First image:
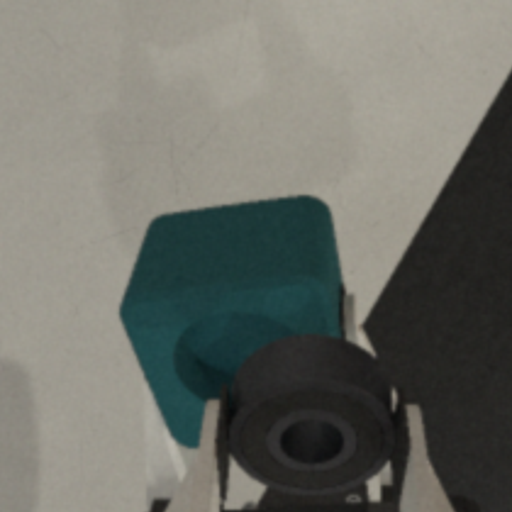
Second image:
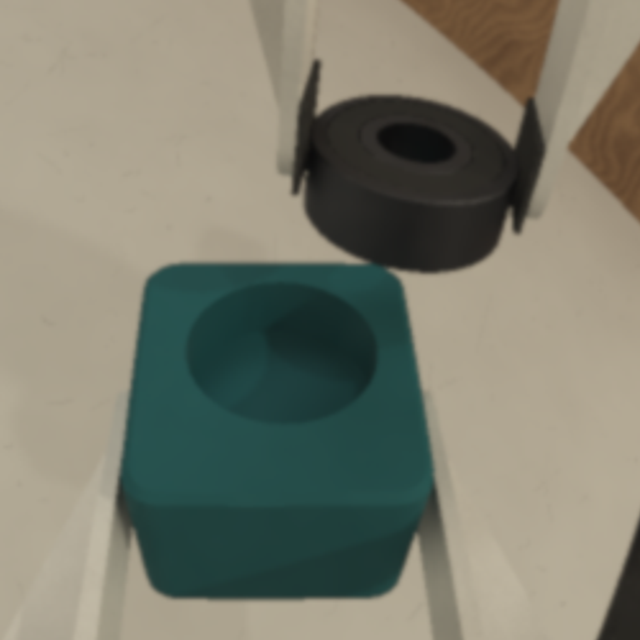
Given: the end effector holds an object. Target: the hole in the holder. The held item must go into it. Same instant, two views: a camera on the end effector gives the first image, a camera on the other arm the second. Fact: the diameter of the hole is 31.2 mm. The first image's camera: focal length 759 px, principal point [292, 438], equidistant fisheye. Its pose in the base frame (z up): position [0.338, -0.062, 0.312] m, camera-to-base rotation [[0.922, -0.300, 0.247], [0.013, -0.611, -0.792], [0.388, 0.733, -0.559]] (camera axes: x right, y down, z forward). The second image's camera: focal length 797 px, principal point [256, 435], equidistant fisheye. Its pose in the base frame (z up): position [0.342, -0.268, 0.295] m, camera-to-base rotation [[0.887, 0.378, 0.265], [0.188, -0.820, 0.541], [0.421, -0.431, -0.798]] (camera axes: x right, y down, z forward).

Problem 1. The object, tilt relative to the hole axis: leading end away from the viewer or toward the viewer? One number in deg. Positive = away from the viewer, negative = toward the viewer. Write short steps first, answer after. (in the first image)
Leading end at [311, 396]
10 mm back along its center line: [311, 434]
If it were straight, that would be at [309, 436]
The difference has a component of 1.8 px toward the viewer
At about 3.58 px/mm, that's 1.8 / 3.58 = 0.5 mm
Its tail end leans asin(0.5 / 10) = 3° that way, so its leading end points away from the viewer
Answer: 3

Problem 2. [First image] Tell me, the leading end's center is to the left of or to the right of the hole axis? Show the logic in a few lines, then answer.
Leading end at [311, 396], hole at [241, 365]
Gap along the axis ≈ 21.1 mm
Pushed straight in, it lands at [315, 325]
Its miss has a component of 69.6 px to the right
Scale that way ≈ 4.58 px/mm
Offset = 69.6 / 4.58 = 15.2 mm
Answer: right

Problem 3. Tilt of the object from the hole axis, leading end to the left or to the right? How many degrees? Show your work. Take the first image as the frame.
Leading end at [311, 396]
10 mm back along its center line: [311, 434]
If it were straight, that would be at [309, 436]
The difference has a component of 1.7 px to the right
At about 5.44 px/mm, that's 1.7 / 5.44 = 0.3 mm
Its tail end leans asin(0.3 / 10) = 2° that way, so its leading end points to the left
Answer: left, 2°

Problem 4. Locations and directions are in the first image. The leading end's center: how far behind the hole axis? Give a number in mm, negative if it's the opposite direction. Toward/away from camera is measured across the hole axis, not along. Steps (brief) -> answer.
The first image: leading end at [311, 396], hole at [241, 365]
The second image: leading end at [403, 209], hole at [282, 347]
Let g be the gap along the axis, d the offset away from the first image's camera, and s the offset to the right in the first image
s ≈ 15.2 mm
In the first image it looks 4.1 mm out along the axis: 0.7 g + 0.71 d - 0.05 s = 4.1
In the second image it looks 22.0 mm out along the axis: 0.68 g - 0.72 d - 0.16 s = 22.0
Solving: g = 21.1 mm, d = -14.0 mm
Answer: -14.0

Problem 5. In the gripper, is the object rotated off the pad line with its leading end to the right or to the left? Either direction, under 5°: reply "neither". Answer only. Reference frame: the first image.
neither
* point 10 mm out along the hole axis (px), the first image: [236, 397]
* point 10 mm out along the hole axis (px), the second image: [283, 303]
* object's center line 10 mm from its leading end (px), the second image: [414, 154]
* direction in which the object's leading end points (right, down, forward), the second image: [-0.04, 0.63, 0.78]
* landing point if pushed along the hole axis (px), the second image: [387, 307]
